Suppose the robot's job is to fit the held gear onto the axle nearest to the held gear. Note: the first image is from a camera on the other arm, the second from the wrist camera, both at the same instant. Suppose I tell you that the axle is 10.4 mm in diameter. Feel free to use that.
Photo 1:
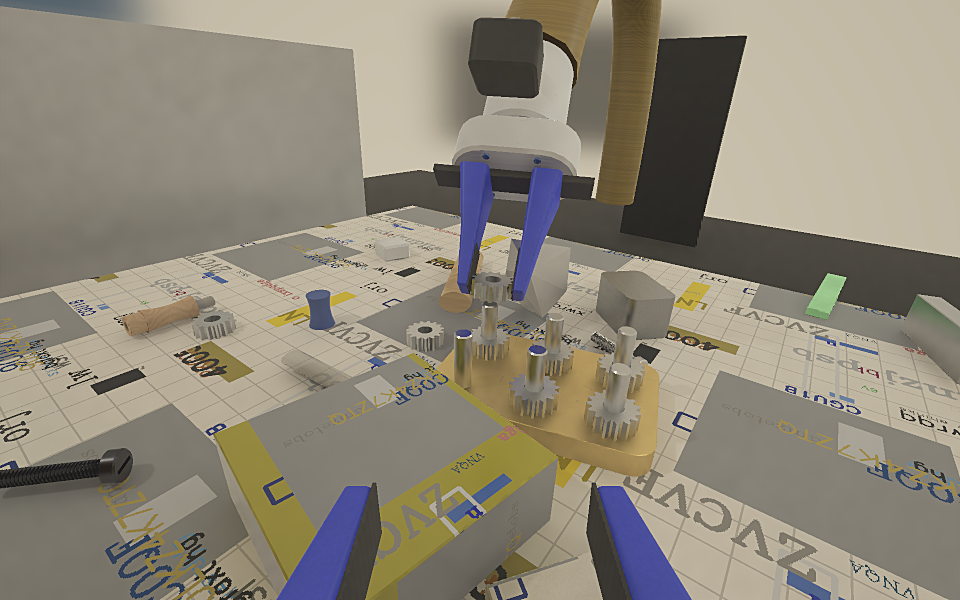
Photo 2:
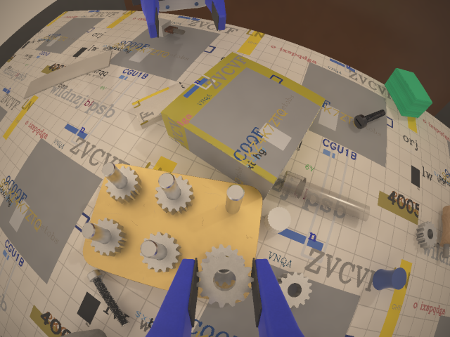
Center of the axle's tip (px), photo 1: [490, 303]
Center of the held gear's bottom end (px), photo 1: [491, 294]
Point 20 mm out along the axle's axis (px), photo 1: [491, 273]
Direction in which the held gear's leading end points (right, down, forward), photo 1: [-0.08, 0.91, 0.41]
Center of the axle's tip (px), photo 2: [223, 264]
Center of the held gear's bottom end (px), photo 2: [224, 278]
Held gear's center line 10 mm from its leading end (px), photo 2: [224, 280]
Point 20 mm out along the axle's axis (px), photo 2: [224, 264]
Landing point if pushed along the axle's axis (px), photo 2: [224, 278]
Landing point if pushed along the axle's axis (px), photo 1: [491, 298]
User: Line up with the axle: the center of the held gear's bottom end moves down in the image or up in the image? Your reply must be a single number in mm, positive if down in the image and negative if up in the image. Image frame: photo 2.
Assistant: -7.5
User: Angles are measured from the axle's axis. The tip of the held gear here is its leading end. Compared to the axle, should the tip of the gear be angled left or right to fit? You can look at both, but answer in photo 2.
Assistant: Left.
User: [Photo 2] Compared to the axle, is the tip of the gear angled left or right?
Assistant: Right.
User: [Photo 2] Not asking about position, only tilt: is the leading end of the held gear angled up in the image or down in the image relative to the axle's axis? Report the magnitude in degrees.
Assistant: 1 deg up
